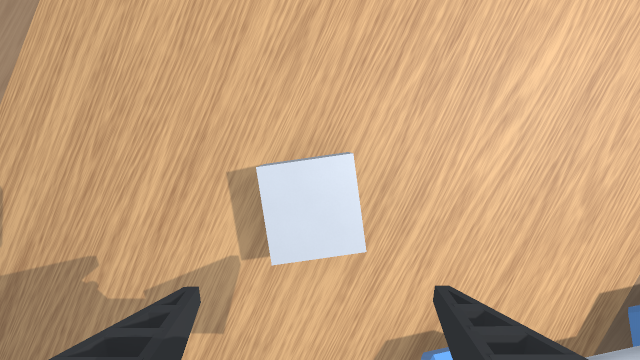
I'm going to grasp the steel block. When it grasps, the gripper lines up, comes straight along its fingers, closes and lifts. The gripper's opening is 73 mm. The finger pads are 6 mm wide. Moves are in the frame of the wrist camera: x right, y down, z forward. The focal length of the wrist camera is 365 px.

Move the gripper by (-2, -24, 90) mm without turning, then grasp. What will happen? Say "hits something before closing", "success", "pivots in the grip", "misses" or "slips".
success

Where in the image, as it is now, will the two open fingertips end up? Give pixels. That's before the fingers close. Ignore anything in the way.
(250, 201) and (380, 201)

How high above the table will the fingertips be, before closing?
25 mm
